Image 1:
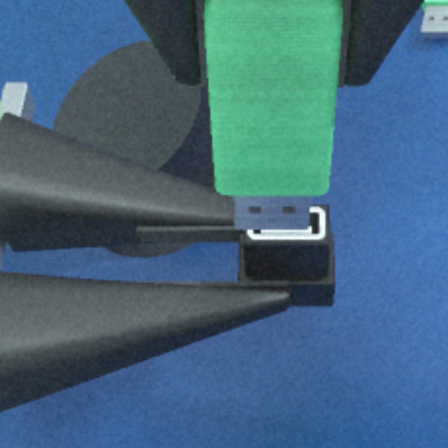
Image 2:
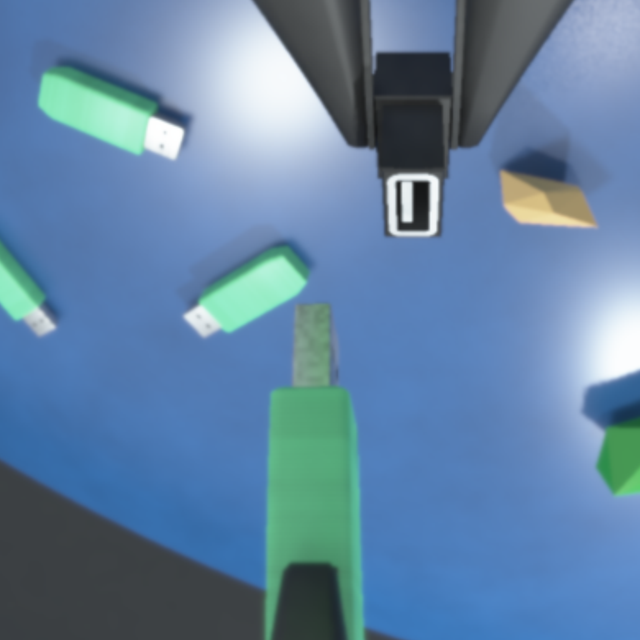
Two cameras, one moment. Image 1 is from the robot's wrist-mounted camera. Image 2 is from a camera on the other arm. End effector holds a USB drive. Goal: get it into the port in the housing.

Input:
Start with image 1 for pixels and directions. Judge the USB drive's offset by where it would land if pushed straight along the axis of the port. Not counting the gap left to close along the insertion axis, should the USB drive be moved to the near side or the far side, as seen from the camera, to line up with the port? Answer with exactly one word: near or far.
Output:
far
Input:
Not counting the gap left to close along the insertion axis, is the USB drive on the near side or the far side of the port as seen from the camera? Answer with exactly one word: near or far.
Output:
near
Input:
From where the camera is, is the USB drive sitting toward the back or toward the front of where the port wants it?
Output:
front
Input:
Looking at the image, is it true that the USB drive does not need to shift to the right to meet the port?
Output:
No
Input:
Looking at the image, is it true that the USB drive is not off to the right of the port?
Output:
Yes
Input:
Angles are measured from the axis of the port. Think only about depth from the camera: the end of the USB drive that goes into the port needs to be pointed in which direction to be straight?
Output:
Away from the camera
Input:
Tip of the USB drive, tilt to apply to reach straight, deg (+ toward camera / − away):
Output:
-3°
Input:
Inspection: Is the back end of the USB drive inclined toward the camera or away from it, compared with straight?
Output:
The back end is inclined 3° away from the camera.
